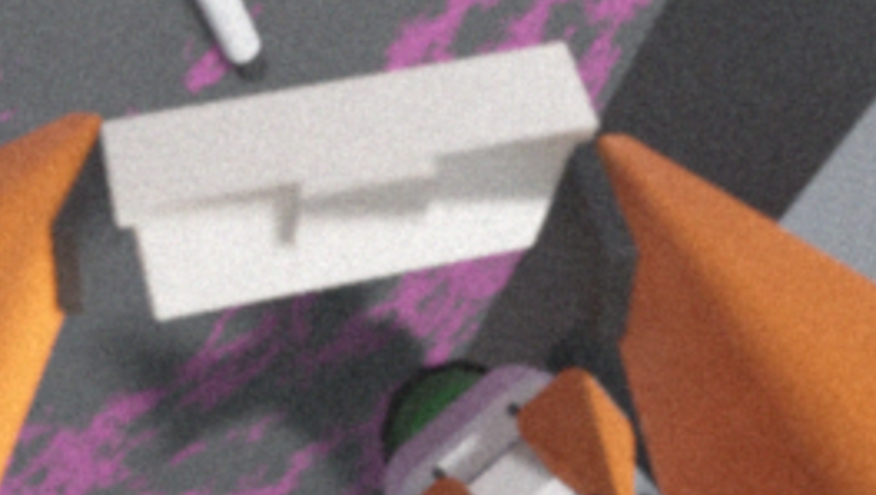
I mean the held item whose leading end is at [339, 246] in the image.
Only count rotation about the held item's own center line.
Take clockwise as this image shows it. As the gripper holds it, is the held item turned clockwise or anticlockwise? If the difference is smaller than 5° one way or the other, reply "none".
Anticlockwise

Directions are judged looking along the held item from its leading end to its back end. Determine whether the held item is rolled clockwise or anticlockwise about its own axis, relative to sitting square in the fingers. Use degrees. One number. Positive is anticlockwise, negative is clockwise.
-16

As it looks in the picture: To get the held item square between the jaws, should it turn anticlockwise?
No
